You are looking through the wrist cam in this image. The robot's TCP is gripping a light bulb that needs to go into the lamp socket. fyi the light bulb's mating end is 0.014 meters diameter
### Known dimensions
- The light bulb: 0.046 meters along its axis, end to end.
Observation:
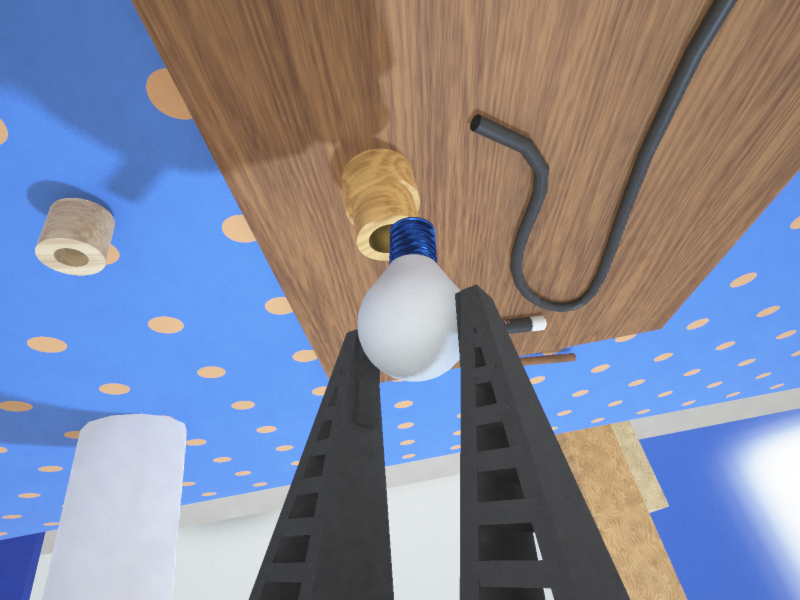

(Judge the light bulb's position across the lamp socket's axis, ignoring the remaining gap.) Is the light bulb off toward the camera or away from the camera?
toward the camera
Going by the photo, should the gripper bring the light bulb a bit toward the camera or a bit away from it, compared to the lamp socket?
A bit away from the camera, 13.6 mm.
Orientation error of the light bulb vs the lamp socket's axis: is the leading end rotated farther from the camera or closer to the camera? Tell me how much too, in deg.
Closer, 0.9°
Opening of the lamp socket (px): (390, 239)
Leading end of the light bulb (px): (412, 231)
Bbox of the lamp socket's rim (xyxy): [368, 223, 410, 253]
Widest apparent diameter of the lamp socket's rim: 43 px
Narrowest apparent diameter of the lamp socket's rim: 28 px
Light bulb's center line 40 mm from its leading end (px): (414, 353)
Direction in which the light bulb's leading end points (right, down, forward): [0.00, -0.86, 0.52]
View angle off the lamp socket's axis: 49.1°
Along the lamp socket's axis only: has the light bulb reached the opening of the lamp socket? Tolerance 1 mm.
No
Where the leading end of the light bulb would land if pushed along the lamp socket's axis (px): (406, 205)
